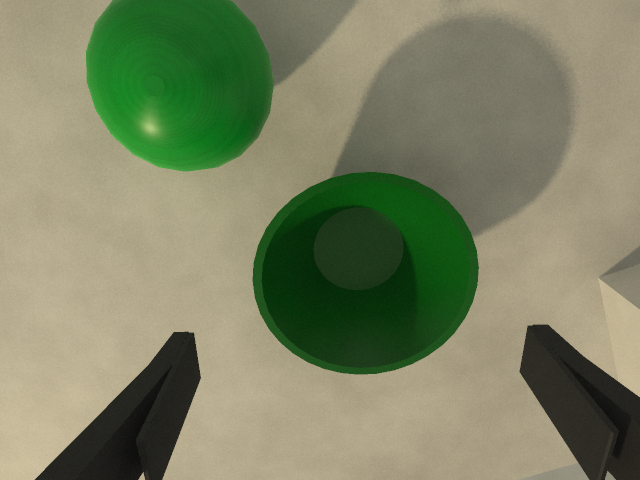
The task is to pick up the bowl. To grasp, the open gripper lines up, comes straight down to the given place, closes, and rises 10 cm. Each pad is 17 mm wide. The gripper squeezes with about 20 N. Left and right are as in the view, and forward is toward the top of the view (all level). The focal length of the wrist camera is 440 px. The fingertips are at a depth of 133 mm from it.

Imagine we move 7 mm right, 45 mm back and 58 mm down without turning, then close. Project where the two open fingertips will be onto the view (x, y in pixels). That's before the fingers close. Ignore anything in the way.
(254, 358) and (466, 354)

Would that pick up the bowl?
No

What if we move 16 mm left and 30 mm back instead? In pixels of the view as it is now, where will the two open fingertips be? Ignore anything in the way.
(157, 430) and (457, 424)

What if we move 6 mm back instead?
(199, 370) and (519, 364)

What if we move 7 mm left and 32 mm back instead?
(186, 436) and (484, 431)

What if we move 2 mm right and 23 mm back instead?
(210, 414) and (515, 408)

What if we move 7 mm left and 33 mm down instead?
(202, 300) and (466, 295)

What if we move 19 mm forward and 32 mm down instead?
(215, 255) and (493, 249)

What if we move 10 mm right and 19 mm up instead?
(215, 400) and (591, 393)
